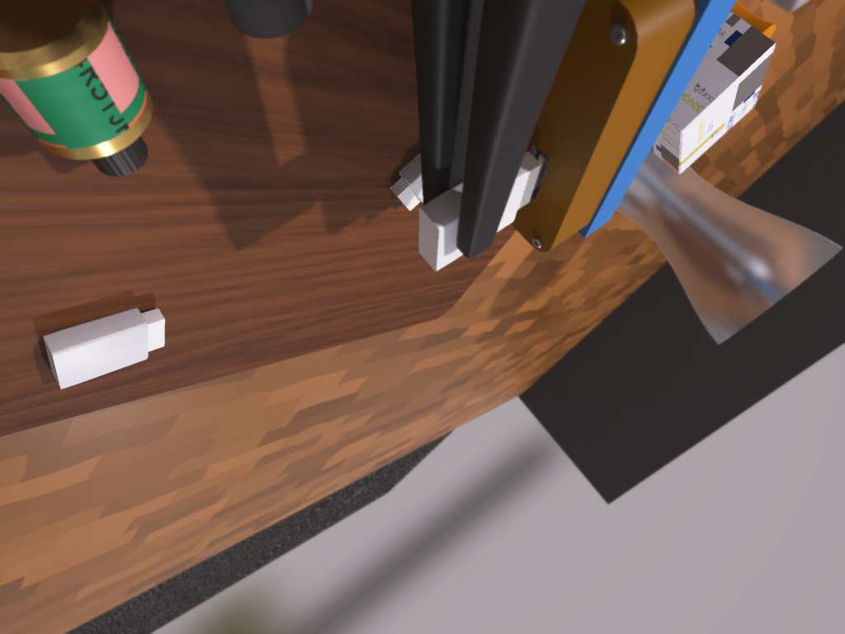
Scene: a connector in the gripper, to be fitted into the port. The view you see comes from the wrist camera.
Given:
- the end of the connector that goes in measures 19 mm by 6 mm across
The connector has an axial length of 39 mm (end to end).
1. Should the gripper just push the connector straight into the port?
Yes. It's lined up and straight, so push it straight in.
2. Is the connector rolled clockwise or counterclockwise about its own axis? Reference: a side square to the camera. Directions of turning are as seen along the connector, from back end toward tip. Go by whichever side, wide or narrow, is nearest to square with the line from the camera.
counterclockwise
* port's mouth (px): (534, 174)
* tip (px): (529, 177)
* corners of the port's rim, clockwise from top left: (533, 146), (548, 160), (535, 200), (521, 187)
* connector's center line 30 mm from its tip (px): (452, 226)
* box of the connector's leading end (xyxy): [517, 150, 542, 202]
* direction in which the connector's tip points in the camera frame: [0.81, -0.54, 0.24]
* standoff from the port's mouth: 2 mm
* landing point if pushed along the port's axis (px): (534, 174)
